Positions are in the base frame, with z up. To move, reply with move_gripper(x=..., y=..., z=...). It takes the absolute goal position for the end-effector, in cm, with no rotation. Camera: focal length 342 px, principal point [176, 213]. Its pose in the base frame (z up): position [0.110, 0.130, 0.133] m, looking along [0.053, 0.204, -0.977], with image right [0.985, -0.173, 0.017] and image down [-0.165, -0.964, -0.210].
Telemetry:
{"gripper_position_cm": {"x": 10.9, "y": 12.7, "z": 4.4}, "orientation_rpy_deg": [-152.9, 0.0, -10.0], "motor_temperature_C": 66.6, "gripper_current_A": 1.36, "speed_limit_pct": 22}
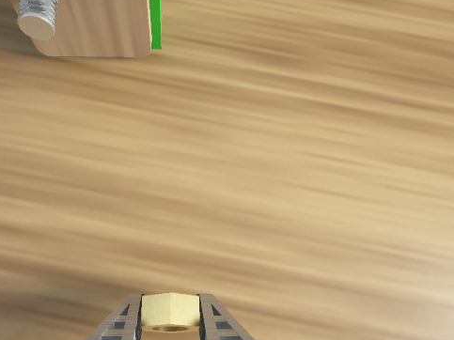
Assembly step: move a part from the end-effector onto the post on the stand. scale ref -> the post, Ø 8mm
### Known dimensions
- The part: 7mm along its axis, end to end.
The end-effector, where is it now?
{"x": 10.9, "y": 12.7, "z": 4.4}

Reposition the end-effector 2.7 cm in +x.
move_gripper(x=13.6, y=12.7, z=4.4)
